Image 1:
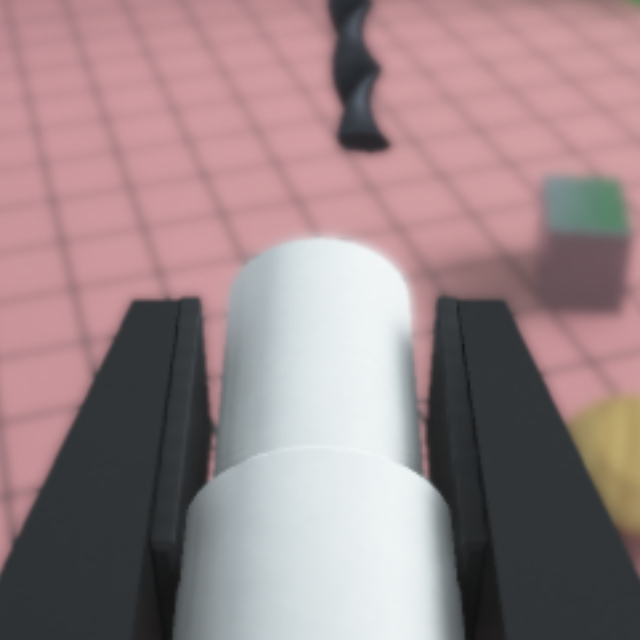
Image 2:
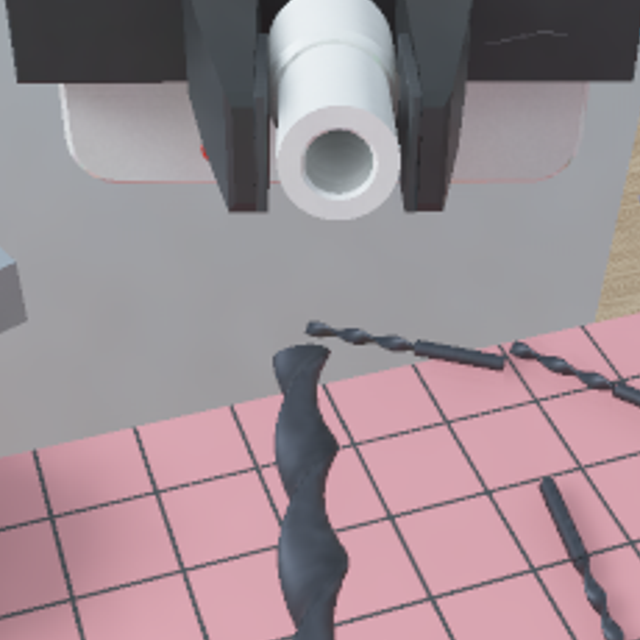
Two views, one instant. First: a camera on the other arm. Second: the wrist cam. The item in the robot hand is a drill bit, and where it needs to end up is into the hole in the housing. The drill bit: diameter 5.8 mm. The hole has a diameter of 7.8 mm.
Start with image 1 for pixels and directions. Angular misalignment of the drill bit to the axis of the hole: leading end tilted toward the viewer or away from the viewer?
Toward
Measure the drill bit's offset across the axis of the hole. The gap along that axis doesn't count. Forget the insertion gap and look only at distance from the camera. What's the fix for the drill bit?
Move it toward the camera.
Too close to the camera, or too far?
Too far.
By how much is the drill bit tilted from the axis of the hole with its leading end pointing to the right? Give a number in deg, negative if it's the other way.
1
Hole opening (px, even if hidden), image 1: x=318, y=305
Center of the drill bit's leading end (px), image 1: x=364, y=143
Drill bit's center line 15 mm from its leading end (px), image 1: x=356, y=62
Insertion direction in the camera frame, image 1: [0.00, 0.60, -0.80]
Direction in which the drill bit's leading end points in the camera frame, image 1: [0.02, 0.57, -0.82]
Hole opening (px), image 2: x=338, y=164
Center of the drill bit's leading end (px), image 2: x=301, y=355
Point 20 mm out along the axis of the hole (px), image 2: x=345, y=250
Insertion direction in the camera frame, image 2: [-0.03, -0.61, 0.79]
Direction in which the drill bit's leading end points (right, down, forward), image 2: [-0.05, -0.63, 0.77]
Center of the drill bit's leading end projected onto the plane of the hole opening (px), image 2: x=299, y=218
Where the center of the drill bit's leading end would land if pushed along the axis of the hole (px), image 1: x=375, y=365
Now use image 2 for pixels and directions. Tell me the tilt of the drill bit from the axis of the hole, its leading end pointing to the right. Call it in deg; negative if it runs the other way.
-1
